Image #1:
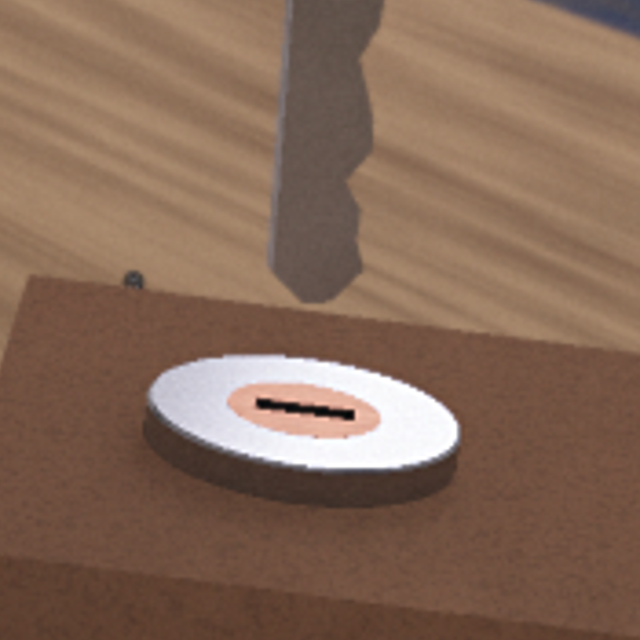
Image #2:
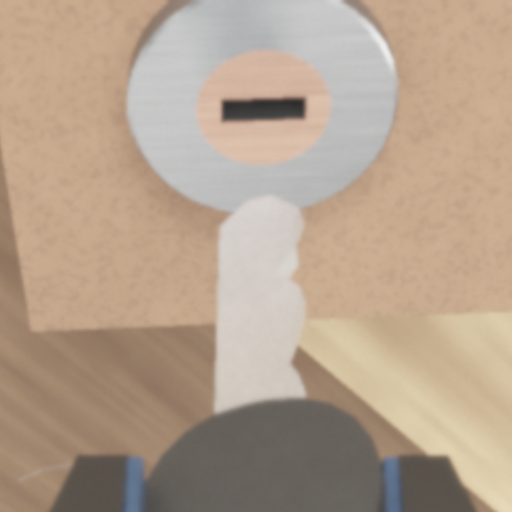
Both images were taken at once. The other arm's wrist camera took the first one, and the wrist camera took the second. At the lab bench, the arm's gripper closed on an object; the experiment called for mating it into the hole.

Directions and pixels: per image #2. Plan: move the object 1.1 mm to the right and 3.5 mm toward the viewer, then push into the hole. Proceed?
Not yet. Tilt the object's back end 4 deg to the right and 2 deg toward the viewer, pivoting on its tip. Roll it 17 deg clockwise, as seen from its back end. Then make that move, and guide it straight in.
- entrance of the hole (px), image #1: (304,409)
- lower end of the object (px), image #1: (312,298)
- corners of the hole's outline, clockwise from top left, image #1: (255,397), (354,410), (354,421), (254,408)
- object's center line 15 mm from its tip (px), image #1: (325,140)
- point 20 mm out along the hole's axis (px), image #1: (333,204)
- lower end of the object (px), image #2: (262,206)
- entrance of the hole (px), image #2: (263,109)
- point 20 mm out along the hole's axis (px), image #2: (275,227)
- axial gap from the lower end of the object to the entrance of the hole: 12.0 mm
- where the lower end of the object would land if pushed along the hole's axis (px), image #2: (256,137)
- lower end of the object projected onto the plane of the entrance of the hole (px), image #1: (295,421)

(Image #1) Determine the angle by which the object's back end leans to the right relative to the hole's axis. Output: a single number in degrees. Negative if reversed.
-3

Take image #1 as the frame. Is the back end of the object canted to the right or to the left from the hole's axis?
left
